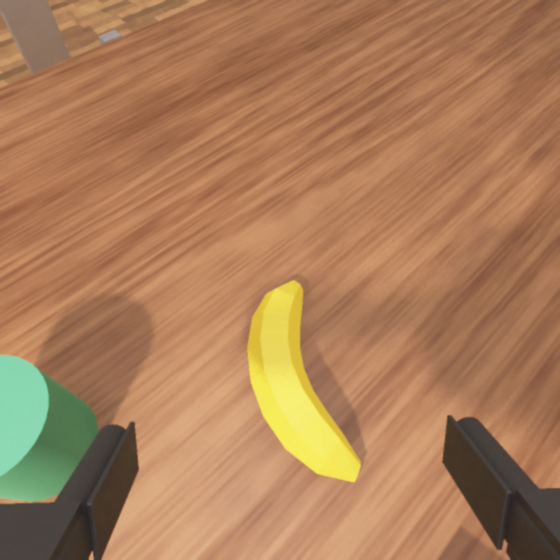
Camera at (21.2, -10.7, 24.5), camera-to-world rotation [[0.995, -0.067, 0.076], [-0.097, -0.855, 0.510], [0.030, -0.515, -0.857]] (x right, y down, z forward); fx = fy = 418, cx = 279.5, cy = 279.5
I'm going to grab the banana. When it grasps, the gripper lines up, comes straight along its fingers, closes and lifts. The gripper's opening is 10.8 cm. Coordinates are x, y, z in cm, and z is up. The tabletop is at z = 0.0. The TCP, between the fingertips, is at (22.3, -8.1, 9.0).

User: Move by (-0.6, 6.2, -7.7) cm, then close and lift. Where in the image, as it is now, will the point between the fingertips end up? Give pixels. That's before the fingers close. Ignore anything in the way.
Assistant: (262, 355)

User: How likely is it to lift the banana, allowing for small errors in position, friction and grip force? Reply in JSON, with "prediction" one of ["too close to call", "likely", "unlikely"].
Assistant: {"prediction": "likely"}
